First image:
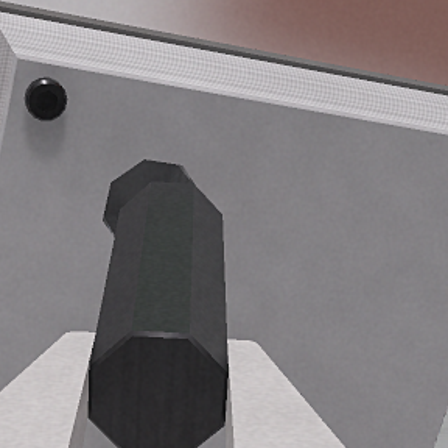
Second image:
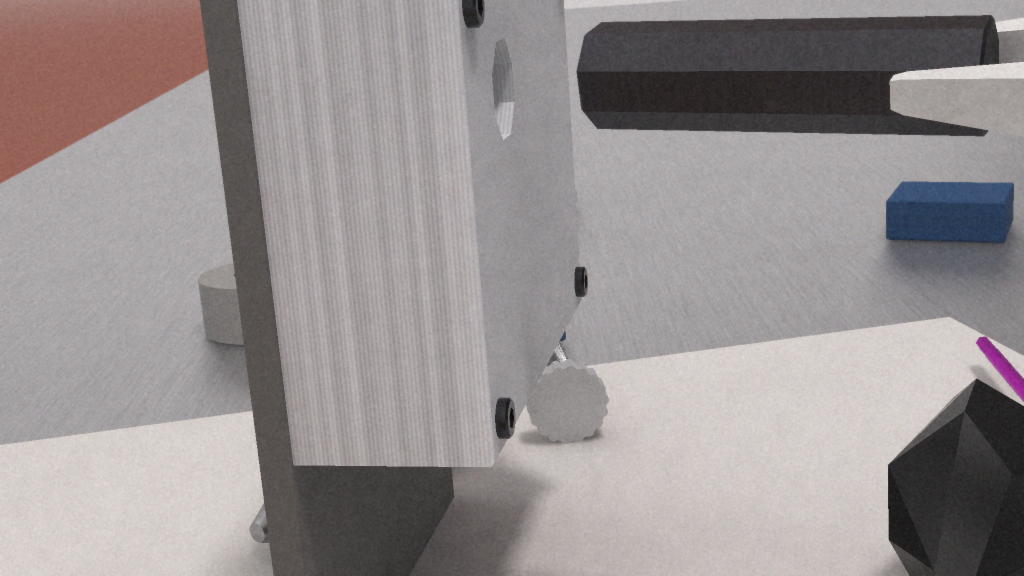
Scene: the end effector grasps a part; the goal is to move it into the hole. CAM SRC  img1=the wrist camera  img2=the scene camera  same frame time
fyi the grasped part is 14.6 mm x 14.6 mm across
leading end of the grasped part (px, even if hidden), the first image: [170, 231]
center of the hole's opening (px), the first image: [152, 208]
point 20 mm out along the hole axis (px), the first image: [184, 255]
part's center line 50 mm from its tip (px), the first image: [159, 373]
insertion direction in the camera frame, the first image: [-0.22, -0.44, 0.87]
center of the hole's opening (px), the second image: [503, 88]
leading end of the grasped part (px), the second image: [596, 75]
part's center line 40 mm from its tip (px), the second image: [866, 75]
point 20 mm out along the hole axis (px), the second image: [634, 82]
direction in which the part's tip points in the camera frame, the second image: [-0.89, -0.07, 0.44]
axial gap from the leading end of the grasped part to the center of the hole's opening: 14.6 mm
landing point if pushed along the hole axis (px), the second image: [501, 80]
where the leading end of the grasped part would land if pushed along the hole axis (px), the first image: [147, 198]

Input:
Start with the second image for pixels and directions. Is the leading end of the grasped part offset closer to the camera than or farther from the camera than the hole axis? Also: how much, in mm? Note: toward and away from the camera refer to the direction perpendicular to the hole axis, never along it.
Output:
closer, 1.3 mm

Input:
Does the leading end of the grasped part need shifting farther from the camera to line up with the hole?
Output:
yes

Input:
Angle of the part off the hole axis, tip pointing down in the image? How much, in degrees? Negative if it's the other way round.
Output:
-3

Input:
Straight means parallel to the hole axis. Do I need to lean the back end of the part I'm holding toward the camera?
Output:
No.
